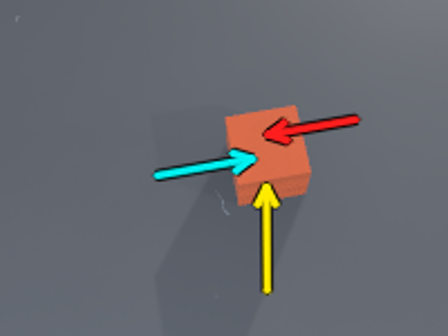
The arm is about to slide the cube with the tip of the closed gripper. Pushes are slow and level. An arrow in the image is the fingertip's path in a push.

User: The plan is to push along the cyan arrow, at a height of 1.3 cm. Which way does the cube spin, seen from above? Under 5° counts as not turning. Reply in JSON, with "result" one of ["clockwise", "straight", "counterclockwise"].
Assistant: {"result": "straight"}
